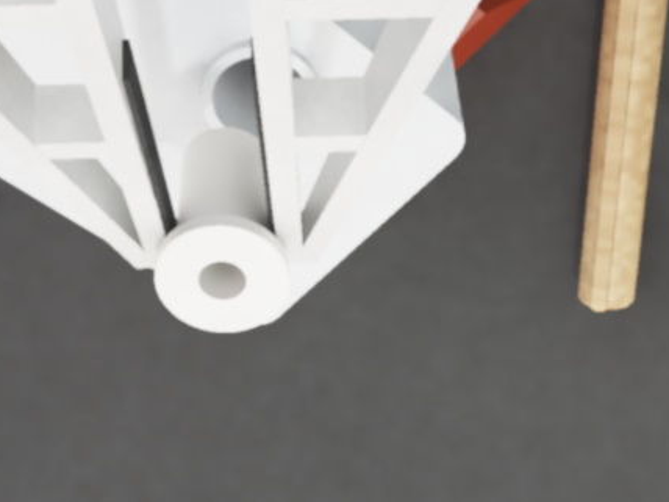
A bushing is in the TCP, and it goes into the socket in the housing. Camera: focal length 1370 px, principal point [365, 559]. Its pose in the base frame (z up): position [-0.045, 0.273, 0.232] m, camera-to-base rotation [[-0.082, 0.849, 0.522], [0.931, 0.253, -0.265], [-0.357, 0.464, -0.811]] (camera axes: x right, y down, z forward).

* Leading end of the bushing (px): [226, 166]
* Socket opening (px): [261, 100]

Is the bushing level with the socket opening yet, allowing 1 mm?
No
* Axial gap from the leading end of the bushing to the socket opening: 11 mm
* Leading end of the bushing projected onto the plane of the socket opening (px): [227, 112]
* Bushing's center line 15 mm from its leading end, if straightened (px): [225, 250]

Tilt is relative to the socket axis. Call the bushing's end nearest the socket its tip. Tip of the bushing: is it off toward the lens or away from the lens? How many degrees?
Away from the lens, 2.1°

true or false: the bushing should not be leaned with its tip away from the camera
true

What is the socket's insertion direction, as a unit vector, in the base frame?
[-0.36, -0.41, -0.84]

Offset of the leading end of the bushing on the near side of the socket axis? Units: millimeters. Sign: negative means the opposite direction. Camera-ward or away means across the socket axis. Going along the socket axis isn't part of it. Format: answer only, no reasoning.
-2

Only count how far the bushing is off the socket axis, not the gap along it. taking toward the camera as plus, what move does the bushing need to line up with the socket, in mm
+2 mm

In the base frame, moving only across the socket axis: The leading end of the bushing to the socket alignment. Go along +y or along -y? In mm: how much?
4 mm +y

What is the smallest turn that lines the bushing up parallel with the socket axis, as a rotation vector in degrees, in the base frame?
[-1, 2, -1]
